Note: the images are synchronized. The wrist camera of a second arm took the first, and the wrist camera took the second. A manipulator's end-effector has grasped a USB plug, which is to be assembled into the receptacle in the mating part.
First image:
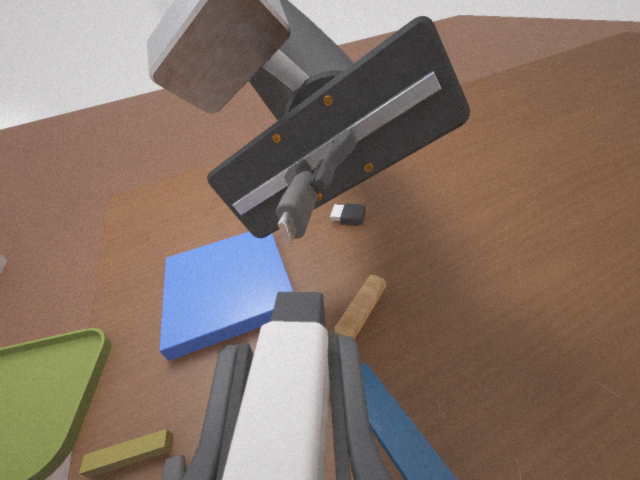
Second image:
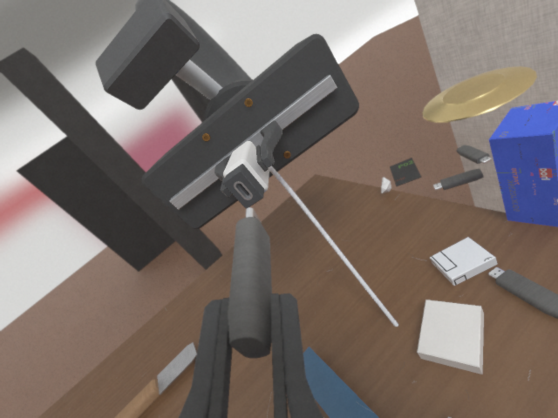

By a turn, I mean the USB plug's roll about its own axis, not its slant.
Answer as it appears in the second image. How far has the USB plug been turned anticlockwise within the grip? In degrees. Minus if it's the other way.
+17

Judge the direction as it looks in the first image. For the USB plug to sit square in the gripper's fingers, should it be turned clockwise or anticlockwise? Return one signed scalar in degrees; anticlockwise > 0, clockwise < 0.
+17

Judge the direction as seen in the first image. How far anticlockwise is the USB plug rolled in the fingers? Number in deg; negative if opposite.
-17

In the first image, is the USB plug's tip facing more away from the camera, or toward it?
Toward
